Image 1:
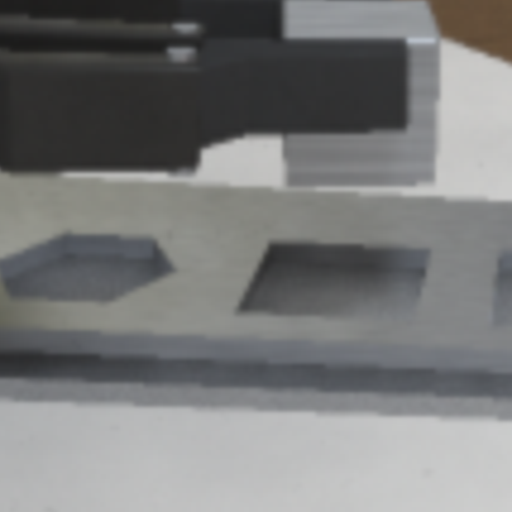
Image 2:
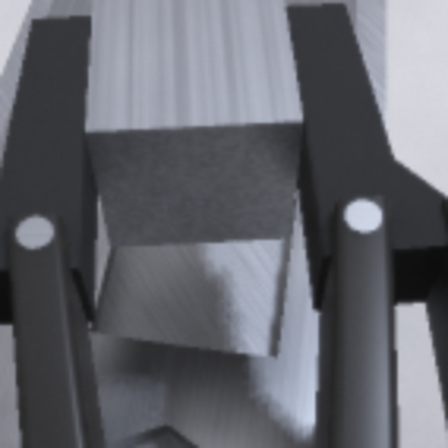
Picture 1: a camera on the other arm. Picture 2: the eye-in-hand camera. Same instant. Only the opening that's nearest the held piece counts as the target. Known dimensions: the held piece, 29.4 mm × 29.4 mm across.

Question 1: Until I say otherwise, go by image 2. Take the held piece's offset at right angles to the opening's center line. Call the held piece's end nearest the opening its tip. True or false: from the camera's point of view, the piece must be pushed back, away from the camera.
False
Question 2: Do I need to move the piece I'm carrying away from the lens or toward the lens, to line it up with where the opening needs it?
I need to move it toward the lens.
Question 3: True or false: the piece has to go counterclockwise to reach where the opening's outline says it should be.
False.
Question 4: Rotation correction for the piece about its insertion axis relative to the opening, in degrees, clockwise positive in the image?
+11
